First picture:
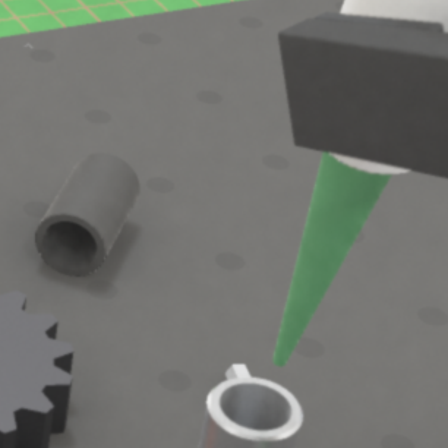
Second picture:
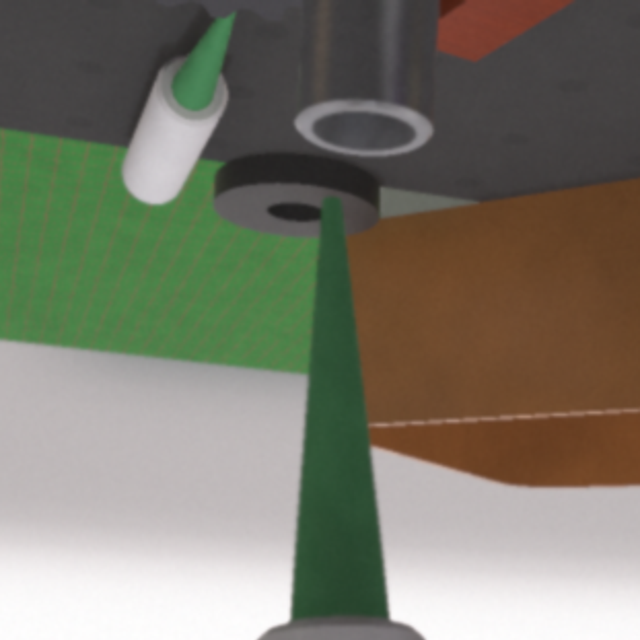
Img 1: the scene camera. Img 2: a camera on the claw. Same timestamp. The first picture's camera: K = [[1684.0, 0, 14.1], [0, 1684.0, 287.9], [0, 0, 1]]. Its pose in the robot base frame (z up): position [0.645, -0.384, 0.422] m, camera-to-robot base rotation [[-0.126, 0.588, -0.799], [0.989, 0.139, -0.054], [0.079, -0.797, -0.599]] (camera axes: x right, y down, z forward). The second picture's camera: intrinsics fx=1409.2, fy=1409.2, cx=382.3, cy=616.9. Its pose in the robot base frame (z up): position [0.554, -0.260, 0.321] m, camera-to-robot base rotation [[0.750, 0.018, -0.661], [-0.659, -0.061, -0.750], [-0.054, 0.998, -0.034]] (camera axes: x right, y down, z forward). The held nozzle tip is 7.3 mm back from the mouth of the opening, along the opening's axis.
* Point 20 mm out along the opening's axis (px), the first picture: (279, 294)
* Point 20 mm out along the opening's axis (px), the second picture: (353, 331)
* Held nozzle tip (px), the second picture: (331, 201)

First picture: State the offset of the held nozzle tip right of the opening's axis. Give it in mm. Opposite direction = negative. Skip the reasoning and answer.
2

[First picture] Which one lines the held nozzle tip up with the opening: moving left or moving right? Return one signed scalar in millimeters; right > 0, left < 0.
-2

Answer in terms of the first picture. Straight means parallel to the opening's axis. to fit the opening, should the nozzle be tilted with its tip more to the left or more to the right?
right

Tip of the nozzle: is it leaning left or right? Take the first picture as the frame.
Left.
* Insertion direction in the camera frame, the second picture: [0.05, -1.00, 0.03]
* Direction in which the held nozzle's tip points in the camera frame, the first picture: [-0.14, 0.67, 0.73]
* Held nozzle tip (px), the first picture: (279, 361)
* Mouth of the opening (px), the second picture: (364, 131)
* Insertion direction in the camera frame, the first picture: [-0.08, 0.80, 0.60]
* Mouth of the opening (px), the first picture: (255, 406)
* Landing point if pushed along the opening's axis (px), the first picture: (270, 400)
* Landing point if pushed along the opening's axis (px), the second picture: (335, 128)

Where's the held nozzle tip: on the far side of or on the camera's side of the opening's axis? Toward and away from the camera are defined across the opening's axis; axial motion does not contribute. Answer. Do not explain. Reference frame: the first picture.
Far side

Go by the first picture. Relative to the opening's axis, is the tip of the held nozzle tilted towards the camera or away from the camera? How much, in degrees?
9 degrees away

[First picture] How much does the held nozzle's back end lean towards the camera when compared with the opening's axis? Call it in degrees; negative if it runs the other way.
9
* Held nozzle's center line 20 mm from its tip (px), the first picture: (317, 264)
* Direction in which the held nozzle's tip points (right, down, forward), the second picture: [-0.03, -0.98, 0.21]
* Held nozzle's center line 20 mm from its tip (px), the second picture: (335, 392)

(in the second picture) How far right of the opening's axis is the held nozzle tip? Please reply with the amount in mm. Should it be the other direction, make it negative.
-3

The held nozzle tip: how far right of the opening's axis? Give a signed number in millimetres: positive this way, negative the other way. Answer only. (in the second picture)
-3

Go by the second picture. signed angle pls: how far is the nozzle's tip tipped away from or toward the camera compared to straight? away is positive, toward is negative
+10°

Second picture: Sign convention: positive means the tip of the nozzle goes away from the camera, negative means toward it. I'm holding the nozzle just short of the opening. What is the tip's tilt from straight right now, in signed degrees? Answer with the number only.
10
